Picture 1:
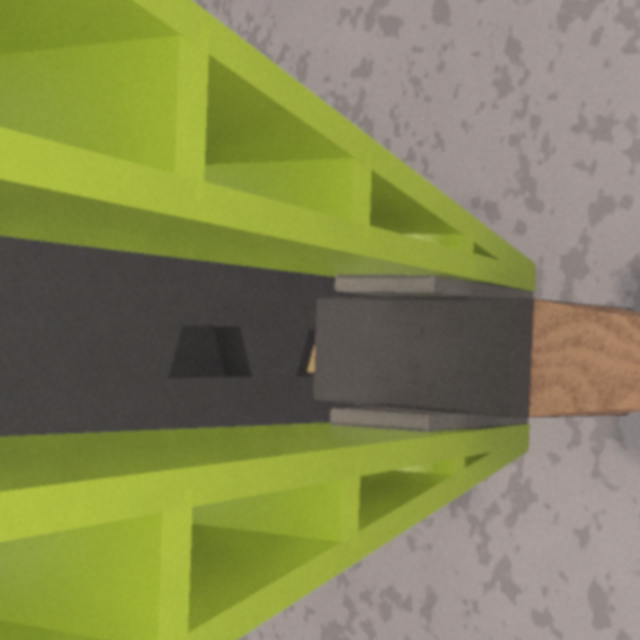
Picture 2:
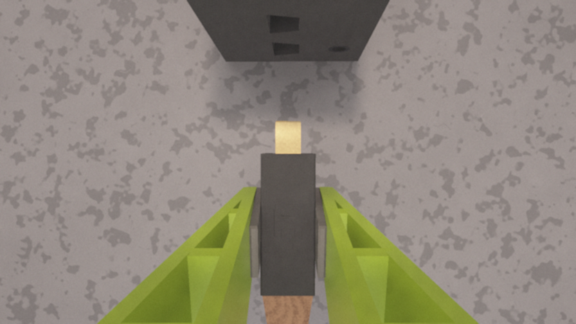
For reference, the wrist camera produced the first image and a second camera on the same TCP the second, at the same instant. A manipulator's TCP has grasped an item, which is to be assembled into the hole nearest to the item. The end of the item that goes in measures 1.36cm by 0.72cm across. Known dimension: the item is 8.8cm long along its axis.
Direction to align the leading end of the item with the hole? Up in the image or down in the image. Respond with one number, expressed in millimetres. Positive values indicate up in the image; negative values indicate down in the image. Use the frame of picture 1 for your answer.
-1.4
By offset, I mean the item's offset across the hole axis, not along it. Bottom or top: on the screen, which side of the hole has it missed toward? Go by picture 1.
top
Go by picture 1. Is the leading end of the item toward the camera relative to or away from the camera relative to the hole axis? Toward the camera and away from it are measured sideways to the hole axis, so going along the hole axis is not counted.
away
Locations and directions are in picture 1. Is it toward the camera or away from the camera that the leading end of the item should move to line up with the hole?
toward
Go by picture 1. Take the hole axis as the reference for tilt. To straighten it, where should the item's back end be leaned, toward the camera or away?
It should be leaned toward the camera.
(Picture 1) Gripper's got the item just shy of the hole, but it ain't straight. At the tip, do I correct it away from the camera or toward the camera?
Away
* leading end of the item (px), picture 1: (342, 349)
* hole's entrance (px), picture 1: (211, 351)
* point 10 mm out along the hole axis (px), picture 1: (243, 353)
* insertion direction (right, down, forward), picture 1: [-0.74, -0.04, 0.67]
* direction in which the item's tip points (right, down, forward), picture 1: [-0.77, -0.04, 0.63]
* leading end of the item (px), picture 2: (288, 122)
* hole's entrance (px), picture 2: (283, 24)
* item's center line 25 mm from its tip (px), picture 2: (288, 206)
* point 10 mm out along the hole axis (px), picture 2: (283, 59)
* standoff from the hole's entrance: 26.7 mm
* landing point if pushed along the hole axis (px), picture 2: (288, 32)
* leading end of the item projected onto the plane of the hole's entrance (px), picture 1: (250, 345)
